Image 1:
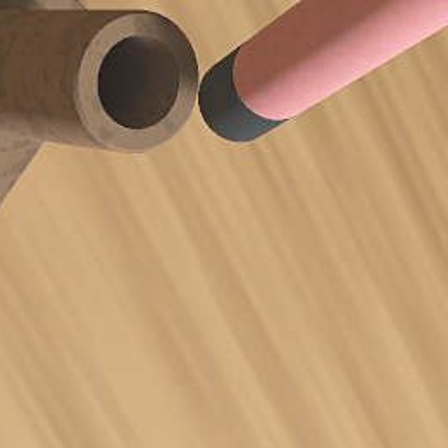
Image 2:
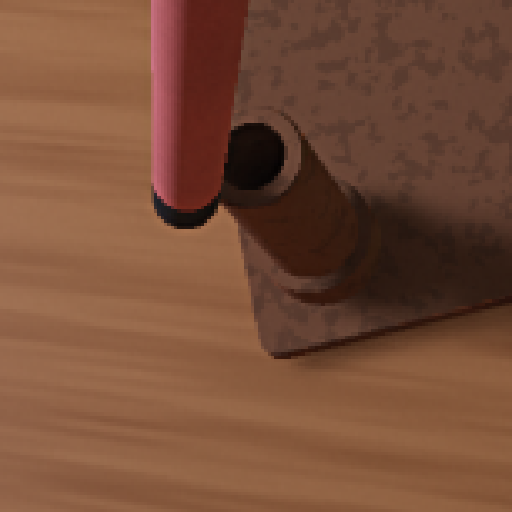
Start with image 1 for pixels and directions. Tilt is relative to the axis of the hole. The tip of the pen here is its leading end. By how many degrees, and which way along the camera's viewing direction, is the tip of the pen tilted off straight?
10.6° away from the camera
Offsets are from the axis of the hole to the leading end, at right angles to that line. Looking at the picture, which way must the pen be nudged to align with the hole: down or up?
Up
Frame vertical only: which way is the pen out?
Toward the bottom
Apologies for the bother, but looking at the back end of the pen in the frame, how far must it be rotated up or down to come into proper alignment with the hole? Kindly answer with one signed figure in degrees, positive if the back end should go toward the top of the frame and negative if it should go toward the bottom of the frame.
-15.2°
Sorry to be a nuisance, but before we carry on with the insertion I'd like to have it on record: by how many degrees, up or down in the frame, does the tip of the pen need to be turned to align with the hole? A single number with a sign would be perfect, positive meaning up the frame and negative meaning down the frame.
+15.2°
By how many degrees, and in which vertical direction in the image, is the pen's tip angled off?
15.2° down
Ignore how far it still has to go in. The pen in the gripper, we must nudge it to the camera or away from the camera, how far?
To the camera, 10.0 mm.
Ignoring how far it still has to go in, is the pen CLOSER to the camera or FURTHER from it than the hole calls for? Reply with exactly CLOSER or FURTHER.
FURTHER
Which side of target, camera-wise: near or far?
Far.
